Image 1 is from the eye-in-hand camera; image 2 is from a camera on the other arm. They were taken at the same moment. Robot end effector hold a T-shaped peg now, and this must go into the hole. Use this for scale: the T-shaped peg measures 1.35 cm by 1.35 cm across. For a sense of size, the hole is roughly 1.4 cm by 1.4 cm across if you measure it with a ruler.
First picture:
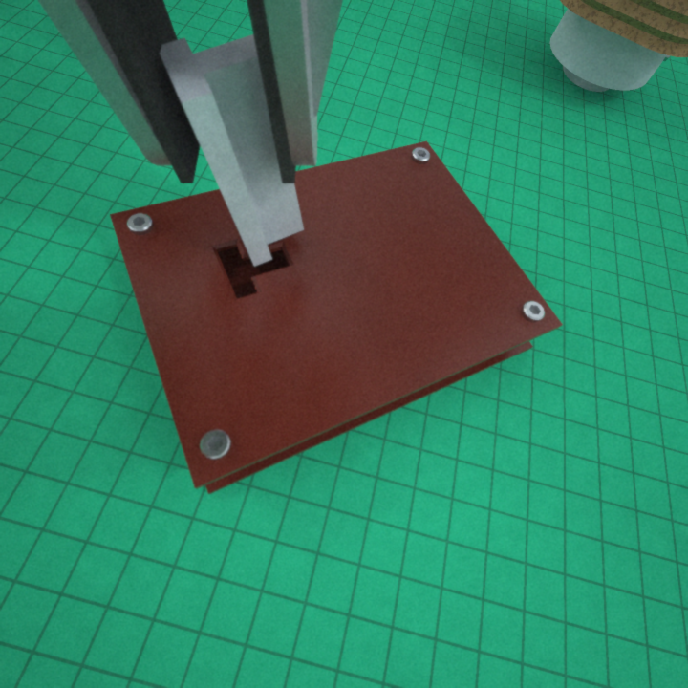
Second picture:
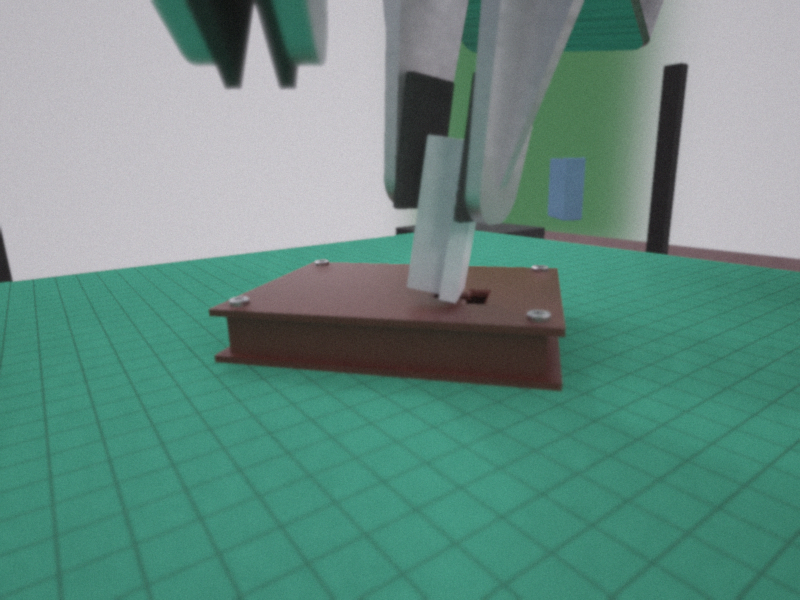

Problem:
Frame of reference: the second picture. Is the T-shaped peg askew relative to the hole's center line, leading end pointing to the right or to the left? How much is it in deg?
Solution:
9 deg left
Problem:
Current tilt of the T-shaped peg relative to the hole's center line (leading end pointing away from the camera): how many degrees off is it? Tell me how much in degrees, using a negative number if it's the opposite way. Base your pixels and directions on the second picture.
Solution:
4
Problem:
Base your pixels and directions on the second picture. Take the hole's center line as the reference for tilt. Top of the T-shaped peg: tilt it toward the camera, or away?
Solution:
Away
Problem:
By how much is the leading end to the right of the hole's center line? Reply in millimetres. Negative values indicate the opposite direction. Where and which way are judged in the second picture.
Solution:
-6.4
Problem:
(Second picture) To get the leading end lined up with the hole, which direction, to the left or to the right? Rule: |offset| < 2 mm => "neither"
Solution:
right
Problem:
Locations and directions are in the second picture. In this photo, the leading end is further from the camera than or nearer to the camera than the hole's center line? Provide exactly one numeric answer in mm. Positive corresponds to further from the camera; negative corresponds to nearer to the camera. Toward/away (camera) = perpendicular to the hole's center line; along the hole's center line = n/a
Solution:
-3.7
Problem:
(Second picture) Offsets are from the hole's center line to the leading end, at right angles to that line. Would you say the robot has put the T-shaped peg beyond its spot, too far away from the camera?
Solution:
No
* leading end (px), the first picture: (272, 232)
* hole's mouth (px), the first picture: (256, 262)
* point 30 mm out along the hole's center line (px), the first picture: (242, 145)
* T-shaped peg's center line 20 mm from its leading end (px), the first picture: (248, 160)
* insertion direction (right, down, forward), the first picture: [-0.13, 0.42, 0.90]
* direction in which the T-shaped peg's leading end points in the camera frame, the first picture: [0.04, 0.39, 0.92]
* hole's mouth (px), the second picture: (459, 295)
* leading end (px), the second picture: (434, 289)
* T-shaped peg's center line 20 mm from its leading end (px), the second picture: (446, 212)
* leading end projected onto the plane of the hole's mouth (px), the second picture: (434, 299)
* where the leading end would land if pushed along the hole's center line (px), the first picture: (272, 240)
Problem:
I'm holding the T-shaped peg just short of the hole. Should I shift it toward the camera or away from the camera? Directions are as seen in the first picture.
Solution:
I should shift it toward the camera.
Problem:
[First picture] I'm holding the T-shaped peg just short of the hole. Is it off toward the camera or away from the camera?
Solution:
It's off away from the camera.
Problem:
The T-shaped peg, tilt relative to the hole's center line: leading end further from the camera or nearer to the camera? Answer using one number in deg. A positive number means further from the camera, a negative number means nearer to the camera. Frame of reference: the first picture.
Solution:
0
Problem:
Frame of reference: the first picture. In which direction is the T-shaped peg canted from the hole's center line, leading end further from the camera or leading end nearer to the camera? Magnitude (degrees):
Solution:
0 deg
